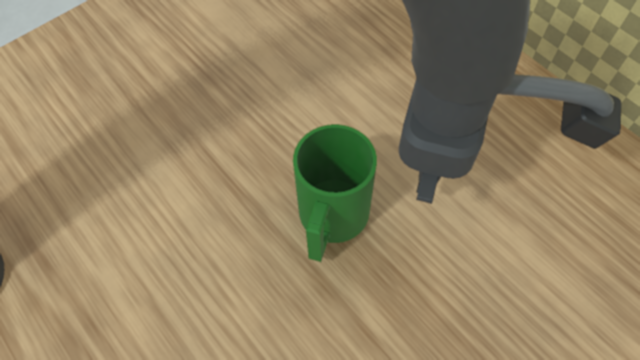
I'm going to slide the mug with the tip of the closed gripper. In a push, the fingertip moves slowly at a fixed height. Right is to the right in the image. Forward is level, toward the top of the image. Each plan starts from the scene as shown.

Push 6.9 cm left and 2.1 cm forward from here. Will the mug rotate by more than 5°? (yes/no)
yes

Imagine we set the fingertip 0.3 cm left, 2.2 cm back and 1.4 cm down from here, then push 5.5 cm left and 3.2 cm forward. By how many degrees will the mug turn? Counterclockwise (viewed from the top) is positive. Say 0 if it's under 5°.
10

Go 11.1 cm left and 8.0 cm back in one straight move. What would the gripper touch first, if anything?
The mug
